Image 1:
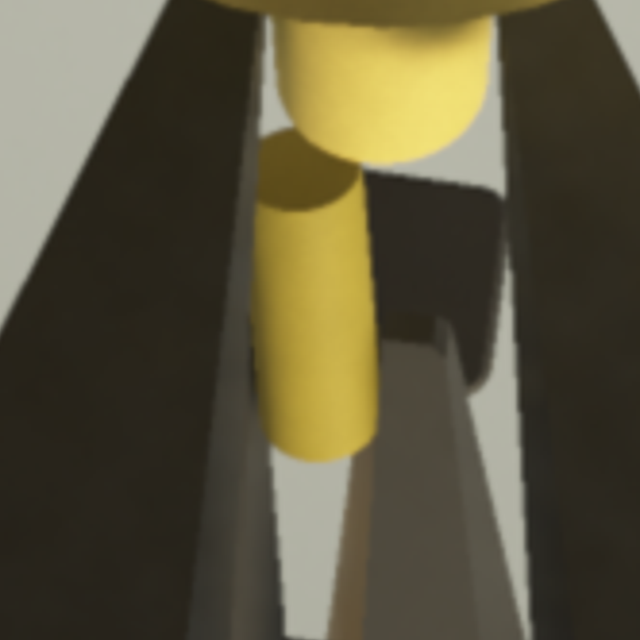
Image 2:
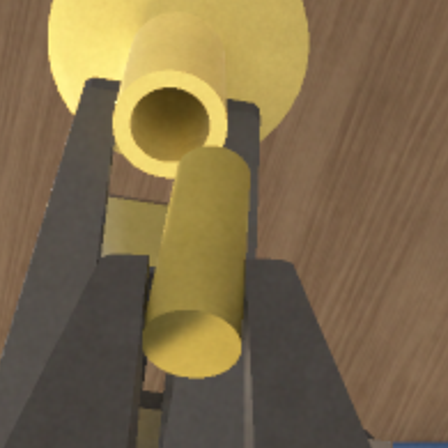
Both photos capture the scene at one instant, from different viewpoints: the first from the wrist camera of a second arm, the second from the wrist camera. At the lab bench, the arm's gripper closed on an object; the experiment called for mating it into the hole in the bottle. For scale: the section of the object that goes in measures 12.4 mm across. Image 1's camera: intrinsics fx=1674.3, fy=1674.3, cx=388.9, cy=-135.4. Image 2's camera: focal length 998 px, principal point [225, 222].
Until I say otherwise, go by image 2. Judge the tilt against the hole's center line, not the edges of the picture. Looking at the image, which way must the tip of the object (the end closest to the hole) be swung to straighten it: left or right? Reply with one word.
left
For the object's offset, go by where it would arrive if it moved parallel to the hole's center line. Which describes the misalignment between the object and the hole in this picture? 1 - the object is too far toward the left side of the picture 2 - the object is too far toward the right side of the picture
2
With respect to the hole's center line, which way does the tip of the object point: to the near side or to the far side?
Near side
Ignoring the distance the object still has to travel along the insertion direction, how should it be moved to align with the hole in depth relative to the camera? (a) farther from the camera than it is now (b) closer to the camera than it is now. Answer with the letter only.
b
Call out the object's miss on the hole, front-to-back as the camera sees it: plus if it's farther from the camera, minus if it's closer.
+3.0 mm
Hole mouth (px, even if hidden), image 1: [381, 71]
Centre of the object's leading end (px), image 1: [300, 167]
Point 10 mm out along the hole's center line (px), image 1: [381, 131]
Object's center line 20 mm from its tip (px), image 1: [312, 311]
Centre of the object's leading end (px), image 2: [213, 175]
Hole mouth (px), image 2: [170, 125]
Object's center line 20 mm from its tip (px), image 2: [201, 263]
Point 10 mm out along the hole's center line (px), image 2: [167, 148]
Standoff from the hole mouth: 12.9 mm
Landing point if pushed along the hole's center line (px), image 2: [213, 144]
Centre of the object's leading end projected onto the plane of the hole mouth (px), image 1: [295, 91]
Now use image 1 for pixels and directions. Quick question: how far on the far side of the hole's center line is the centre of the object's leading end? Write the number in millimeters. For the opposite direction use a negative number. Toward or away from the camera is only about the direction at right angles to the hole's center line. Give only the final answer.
-1.9
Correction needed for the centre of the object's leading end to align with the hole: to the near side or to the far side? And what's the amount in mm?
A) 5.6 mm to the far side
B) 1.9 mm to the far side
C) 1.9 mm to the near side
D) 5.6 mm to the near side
B
